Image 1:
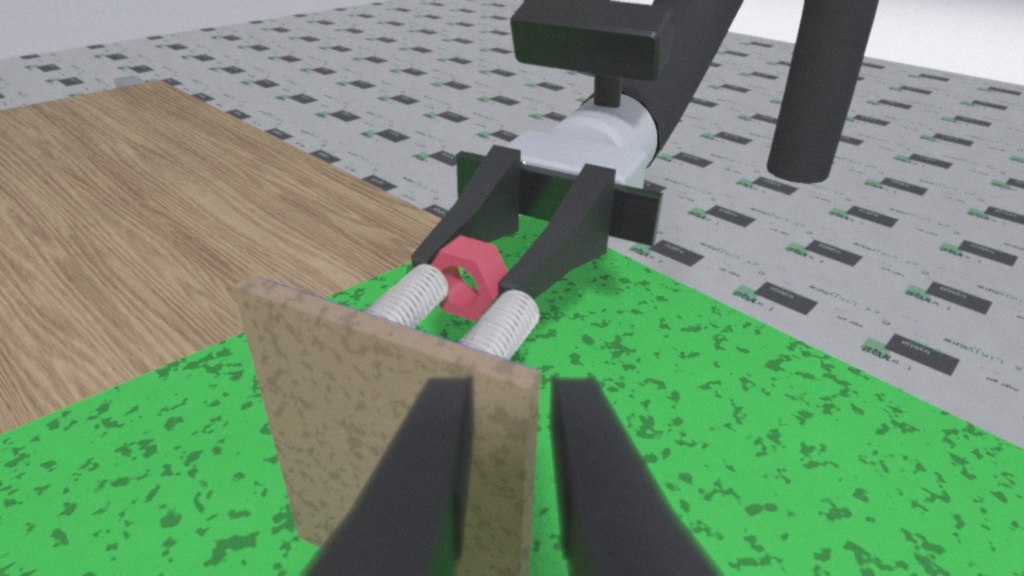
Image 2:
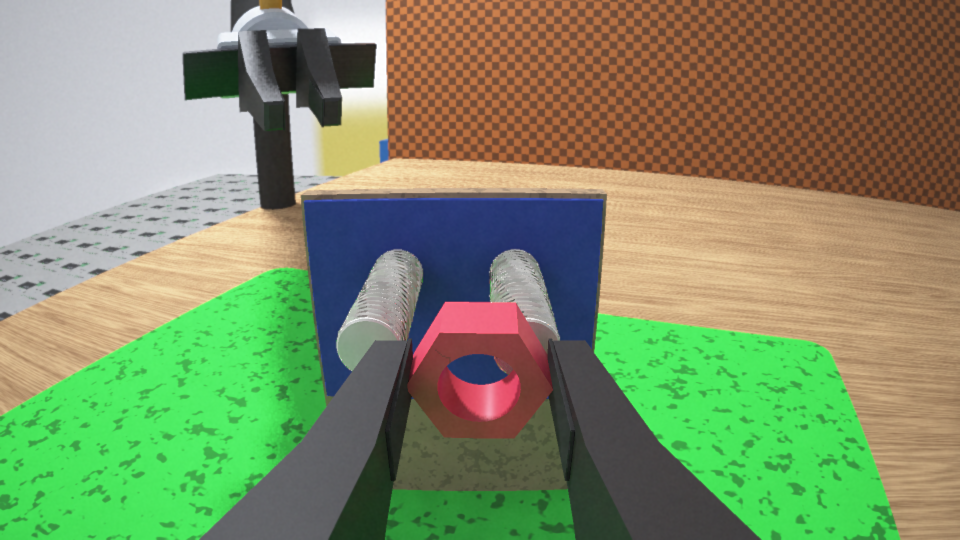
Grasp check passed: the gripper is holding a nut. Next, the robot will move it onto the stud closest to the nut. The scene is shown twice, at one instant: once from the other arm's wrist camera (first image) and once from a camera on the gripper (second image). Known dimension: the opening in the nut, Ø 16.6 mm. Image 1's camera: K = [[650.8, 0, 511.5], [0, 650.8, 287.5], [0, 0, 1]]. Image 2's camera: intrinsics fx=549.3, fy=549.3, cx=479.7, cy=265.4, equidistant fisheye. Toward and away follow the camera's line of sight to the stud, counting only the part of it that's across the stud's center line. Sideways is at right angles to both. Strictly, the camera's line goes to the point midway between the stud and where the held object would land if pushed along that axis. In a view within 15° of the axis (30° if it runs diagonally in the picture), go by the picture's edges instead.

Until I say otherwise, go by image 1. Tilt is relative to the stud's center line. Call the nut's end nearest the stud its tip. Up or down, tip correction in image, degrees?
Down 3°
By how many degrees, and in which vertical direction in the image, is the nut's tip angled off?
3° up
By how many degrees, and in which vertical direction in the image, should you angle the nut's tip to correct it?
3° down
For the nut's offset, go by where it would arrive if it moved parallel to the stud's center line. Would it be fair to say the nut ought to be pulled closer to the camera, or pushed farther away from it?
pushed
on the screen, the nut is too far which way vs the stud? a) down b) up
a
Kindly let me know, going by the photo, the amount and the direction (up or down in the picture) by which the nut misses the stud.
Down, 7.9 mm
